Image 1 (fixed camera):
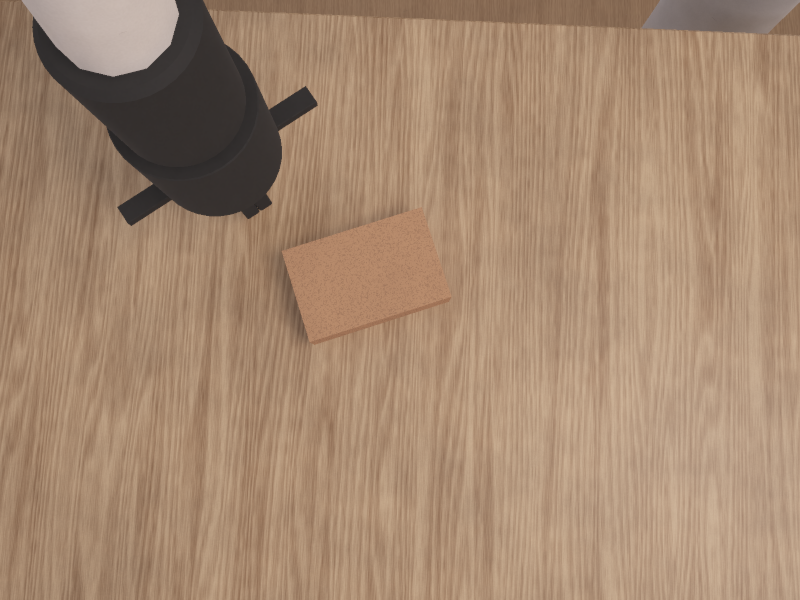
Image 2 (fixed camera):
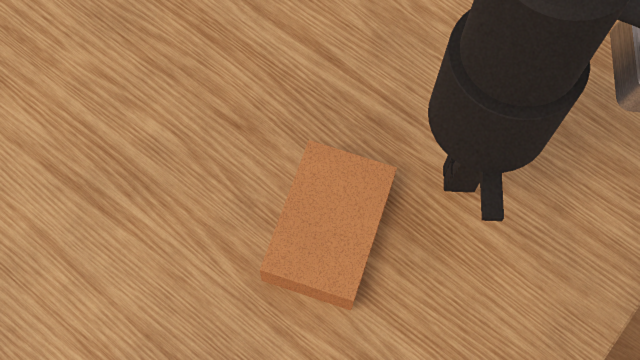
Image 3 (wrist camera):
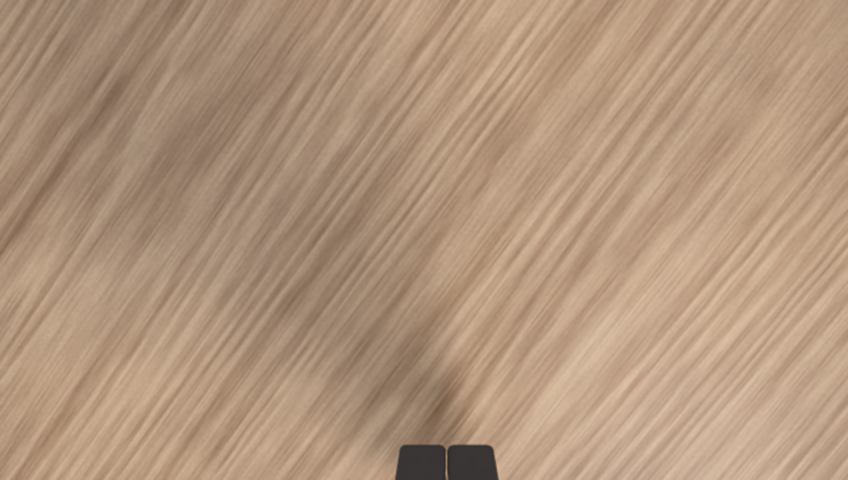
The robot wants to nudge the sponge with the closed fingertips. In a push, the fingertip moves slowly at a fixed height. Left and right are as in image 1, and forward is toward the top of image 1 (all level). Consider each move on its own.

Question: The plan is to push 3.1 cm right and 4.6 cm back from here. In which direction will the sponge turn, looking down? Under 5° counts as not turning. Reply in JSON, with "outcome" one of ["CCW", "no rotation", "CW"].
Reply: {"outcome": "CCW"}

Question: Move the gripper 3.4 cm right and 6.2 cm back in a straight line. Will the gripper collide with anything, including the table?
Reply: Yes

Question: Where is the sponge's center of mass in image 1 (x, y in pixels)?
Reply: [367, 277]

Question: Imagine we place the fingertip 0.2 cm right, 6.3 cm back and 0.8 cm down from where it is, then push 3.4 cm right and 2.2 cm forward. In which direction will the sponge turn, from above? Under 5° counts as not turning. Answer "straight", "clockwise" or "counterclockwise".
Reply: clockwise

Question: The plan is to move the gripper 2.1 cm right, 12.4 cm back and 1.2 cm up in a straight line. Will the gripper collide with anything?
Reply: No.

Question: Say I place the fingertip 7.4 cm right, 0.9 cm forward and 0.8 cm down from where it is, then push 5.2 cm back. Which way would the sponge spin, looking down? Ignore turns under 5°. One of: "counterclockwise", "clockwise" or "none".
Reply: none

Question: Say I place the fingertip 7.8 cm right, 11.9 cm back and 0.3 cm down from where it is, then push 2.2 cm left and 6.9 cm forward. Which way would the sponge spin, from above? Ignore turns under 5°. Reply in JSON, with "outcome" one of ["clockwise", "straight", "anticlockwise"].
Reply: {"outcome": "clockwise"}

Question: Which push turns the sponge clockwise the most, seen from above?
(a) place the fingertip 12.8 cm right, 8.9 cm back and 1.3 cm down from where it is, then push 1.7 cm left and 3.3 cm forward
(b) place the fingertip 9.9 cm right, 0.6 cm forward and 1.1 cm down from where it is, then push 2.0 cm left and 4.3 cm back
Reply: (b)

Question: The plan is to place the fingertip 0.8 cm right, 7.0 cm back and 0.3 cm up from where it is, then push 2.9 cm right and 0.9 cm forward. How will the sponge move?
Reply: It slides along with almost no turn.

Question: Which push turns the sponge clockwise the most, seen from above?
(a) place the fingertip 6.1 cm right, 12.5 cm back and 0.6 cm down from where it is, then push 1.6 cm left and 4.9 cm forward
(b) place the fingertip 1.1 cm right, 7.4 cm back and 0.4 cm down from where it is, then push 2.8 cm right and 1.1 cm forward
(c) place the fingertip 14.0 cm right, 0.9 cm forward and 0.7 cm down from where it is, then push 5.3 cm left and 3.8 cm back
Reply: (a)
